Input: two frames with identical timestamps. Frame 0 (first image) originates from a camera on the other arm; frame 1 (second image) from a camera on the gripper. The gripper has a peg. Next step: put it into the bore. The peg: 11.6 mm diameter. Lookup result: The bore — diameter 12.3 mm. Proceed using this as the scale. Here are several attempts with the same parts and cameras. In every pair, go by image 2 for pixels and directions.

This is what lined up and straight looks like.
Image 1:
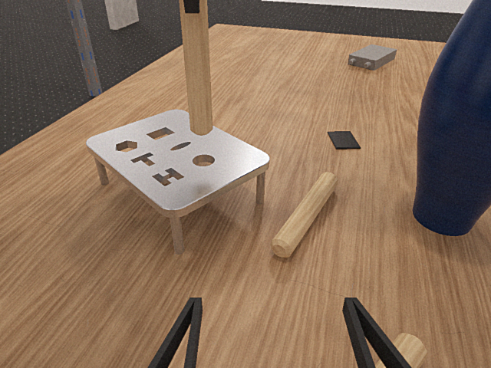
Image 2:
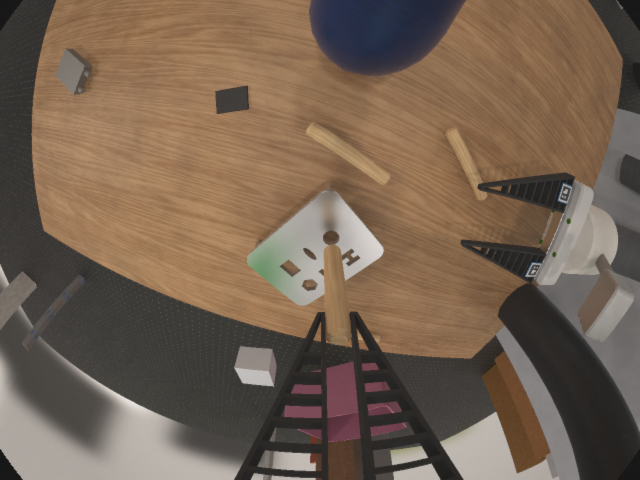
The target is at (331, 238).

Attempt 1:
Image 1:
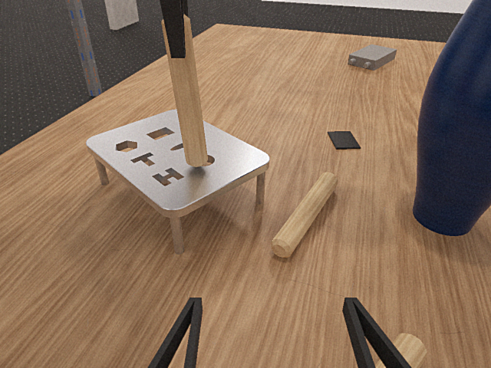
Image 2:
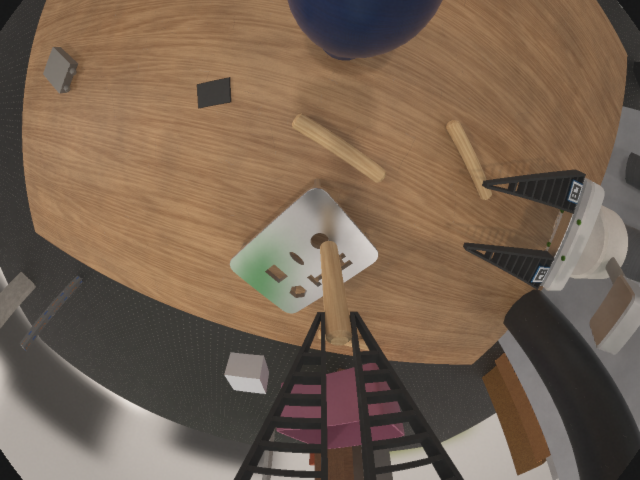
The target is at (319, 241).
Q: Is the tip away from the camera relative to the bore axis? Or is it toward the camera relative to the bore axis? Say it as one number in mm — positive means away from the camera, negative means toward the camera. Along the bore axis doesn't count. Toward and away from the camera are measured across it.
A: 3.1
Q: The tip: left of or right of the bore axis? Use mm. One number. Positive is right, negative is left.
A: 5.7
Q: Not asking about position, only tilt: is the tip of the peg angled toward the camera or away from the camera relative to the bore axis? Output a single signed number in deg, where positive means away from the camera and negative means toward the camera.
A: -3.4
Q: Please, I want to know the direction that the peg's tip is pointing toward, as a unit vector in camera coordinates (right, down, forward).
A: [-0.04, -0.54, 0.84]

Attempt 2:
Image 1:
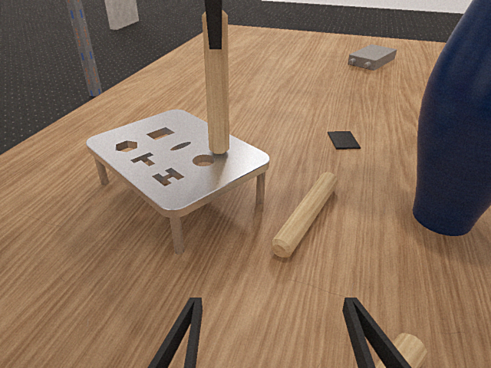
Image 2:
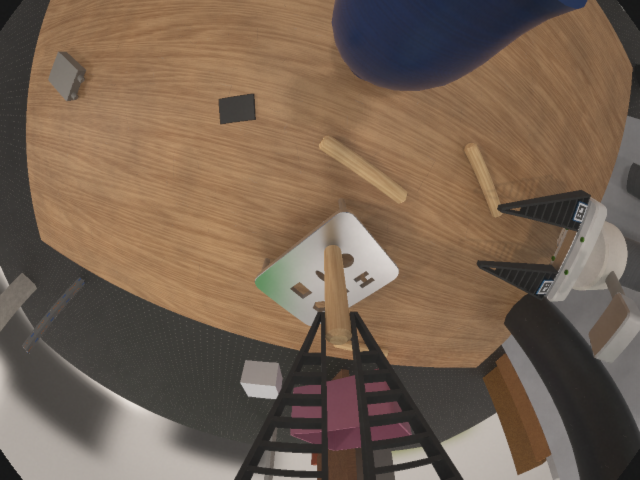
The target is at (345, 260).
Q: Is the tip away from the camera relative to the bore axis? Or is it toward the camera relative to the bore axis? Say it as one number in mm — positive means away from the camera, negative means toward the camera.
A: -9.7
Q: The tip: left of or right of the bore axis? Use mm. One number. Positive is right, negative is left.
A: -7.8
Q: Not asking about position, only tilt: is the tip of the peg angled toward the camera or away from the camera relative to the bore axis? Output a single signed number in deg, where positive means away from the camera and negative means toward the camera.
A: 0.2
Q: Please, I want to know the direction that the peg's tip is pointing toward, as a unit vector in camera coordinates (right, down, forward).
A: [0.00, -0.49, 0.87]

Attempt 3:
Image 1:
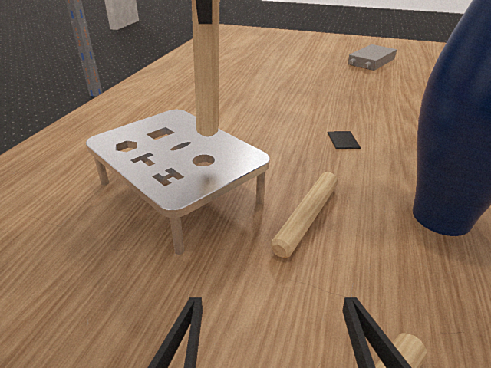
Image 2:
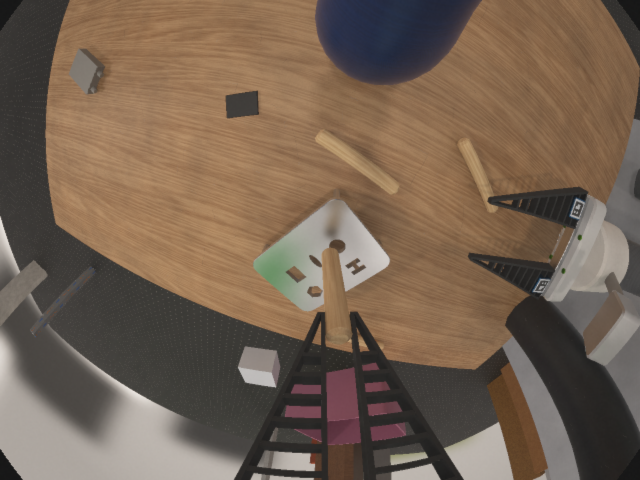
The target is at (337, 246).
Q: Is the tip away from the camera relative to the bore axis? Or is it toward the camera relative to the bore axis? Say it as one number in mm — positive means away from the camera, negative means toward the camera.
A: -2.7
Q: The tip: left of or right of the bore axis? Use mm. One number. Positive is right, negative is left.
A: -5.0
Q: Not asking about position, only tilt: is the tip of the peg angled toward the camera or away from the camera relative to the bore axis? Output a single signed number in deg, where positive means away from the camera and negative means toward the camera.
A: 2.3
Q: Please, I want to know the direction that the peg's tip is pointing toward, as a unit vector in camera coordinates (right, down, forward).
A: [-0.02, -0.46, 0.89]

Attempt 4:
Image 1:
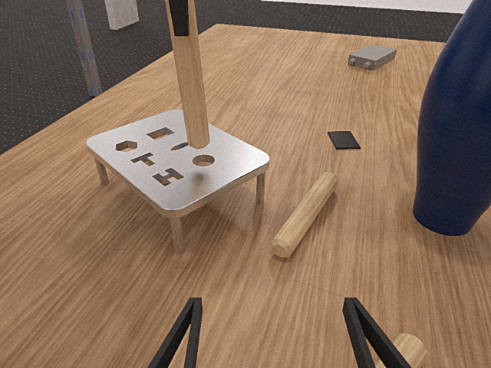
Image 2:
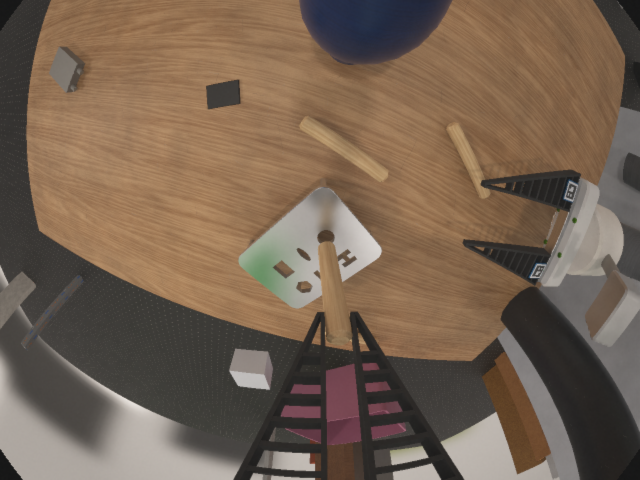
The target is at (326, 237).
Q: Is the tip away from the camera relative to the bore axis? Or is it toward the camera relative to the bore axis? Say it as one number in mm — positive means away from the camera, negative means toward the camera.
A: 1.7
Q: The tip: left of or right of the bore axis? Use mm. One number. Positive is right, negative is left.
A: -0.1
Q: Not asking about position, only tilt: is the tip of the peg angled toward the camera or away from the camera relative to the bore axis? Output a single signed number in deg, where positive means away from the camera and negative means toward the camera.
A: -3.0
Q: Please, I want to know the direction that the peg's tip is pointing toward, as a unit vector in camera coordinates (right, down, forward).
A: [-0.06, -0.53, 0.84]

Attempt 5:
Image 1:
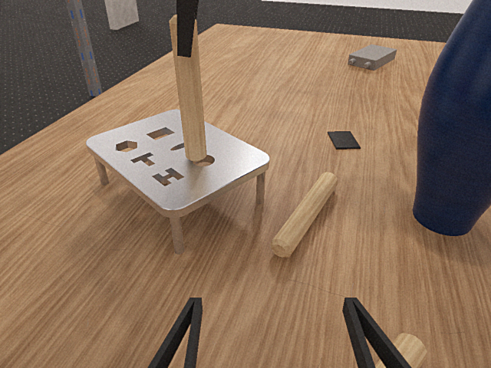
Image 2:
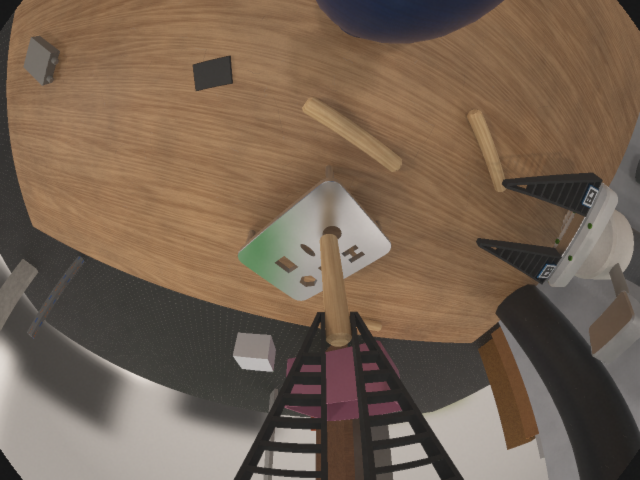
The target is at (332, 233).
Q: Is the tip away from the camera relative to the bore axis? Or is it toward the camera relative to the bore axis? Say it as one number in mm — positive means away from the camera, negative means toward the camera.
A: 3.8
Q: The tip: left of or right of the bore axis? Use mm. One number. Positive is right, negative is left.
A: -2.6
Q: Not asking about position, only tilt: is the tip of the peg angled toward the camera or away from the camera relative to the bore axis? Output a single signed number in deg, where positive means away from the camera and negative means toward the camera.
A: -0.9
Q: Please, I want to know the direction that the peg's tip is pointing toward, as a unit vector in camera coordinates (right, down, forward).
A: [-0.04, -0.63, 0.78]
